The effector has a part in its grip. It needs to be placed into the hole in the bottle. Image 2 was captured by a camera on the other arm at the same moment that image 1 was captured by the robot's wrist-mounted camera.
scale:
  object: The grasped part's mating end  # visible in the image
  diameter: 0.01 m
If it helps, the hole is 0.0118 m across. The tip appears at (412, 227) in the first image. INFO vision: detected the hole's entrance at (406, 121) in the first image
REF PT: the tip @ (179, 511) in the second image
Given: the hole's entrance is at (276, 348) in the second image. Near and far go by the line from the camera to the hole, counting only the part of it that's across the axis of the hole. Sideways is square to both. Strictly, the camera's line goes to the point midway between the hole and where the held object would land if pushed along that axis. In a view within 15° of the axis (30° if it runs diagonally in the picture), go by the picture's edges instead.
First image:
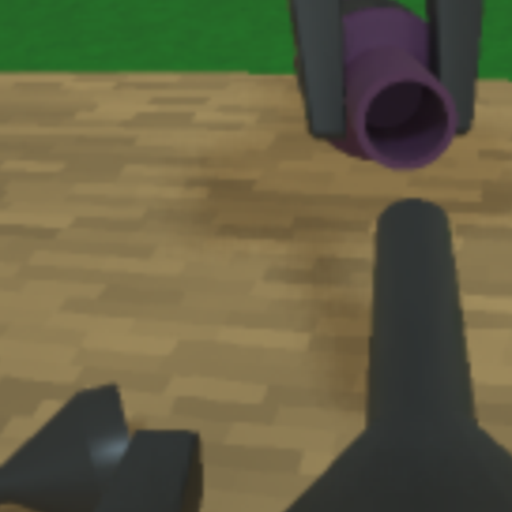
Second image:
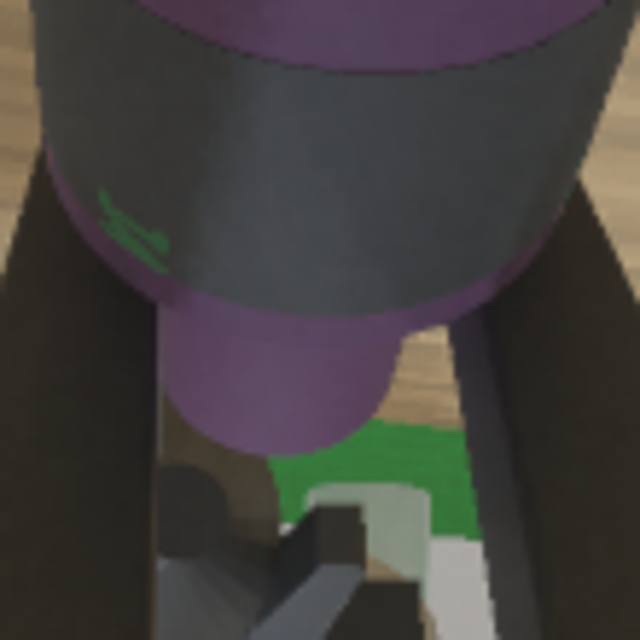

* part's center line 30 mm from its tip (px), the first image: (421, 444)
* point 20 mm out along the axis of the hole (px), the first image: (433, 159)
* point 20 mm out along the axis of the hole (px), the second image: (256, 476)
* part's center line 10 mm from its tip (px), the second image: (162, 515)
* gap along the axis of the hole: 35.2 mm
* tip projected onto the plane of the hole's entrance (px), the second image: (191, 301)
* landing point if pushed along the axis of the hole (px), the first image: (370, 145)

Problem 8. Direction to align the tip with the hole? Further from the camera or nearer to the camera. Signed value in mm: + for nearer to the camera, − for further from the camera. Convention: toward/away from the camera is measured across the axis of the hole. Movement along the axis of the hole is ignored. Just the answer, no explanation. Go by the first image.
+0.2

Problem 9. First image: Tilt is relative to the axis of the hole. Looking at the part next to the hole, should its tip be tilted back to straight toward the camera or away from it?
Its tip should be tilted back away from the camera.

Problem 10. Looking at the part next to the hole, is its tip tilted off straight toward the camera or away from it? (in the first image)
Its tip is tilted off toward the camera.

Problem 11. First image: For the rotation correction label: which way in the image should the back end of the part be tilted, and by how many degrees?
Right, 16°
